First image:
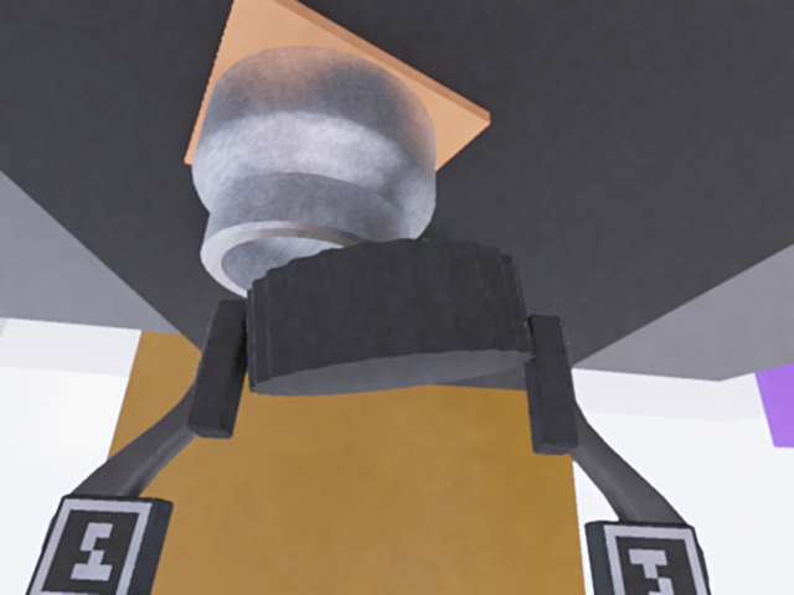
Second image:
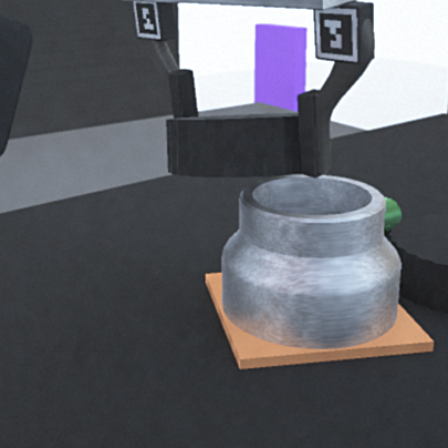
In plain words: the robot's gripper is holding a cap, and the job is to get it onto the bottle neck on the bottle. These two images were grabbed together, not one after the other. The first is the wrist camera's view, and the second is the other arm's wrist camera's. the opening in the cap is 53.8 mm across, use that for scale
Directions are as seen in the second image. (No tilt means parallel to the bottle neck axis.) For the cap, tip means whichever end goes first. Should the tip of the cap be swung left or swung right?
It should be swung left.
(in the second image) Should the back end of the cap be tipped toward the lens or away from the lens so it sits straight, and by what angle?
Toward the lens, 11°
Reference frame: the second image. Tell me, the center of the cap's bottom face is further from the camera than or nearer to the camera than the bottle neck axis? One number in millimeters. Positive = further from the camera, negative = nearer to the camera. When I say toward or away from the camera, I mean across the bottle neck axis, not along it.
+4.9
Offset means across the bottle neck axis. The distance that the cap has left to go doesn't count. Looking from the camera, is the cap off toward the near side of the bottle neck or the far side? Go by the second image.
Far side
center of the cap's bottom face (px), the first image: (383, 292)
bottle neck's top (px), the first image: (307, 279)
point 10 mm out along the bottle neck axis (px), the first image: (302, 315)
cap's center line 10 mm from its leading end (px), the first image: (388, 335)
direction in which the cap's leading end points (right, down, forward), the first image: [-0.12, -0.95, 0.28]
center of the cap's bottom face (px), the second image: (247, 168)
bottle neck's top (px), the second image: (311, 194)
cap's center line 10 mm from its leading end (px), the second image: (247, 141)
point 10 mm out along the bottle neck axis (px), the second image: (312, 168)
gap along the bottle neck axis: 8.0 mm
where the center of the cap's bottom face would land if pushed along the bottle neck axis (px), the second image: (247, 189)
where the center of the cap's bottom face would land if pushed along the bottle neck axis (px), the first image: (385, 260)
